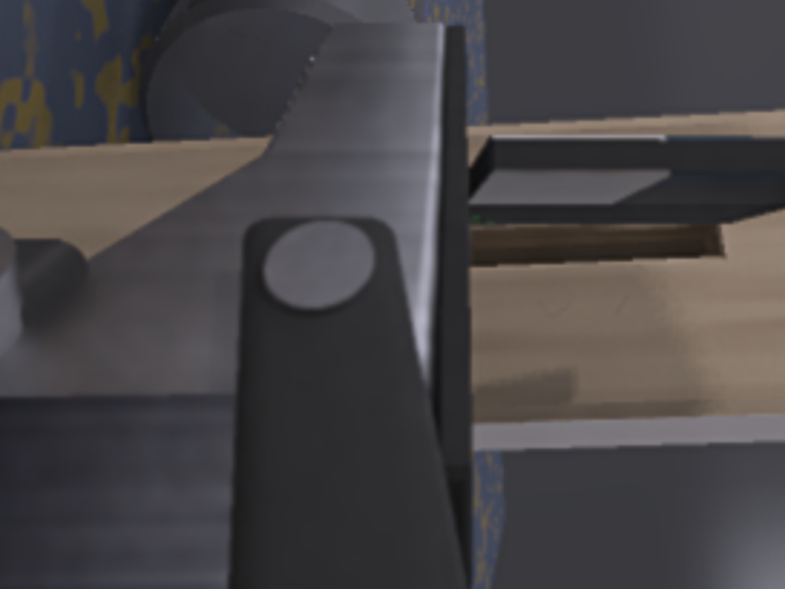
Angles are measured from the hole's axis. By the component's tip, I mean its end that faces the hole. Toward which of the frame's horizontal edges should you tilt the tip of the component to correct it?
Toward the bottom edge

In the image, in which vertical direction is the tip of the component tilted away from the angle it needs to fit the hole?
Up

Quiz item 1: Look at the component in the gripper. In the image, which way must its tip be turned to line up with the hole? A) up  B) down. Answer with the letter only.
B

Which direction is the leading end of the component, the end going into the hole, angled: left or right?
left

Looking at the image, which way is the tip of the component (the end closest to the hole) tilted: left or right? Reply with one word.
left
